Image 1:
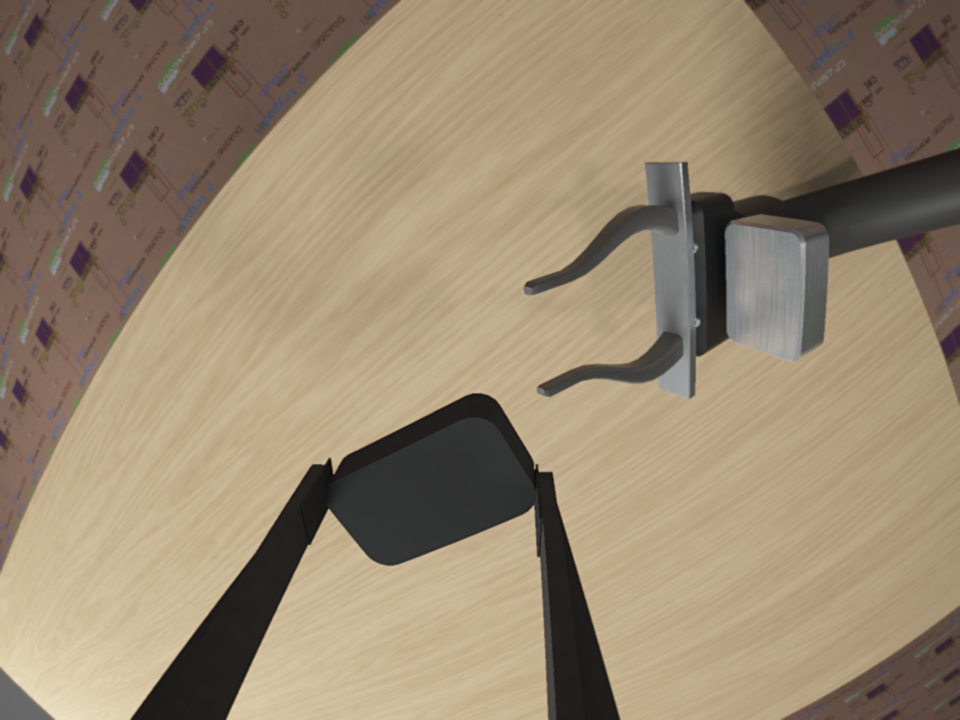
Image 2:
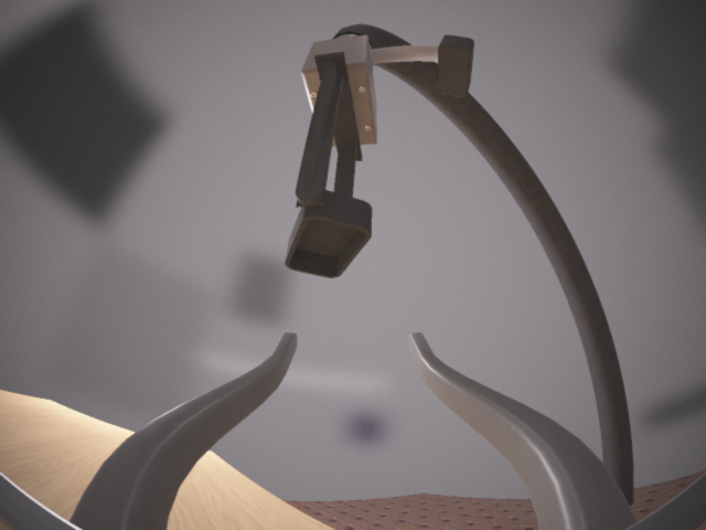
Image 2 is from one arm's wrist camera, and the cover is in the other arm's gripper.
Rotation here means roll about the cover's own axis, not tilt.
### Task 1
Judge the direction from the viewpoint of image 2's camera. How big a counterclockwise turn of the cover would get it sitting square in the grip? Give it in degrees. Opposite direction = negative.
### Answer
+29
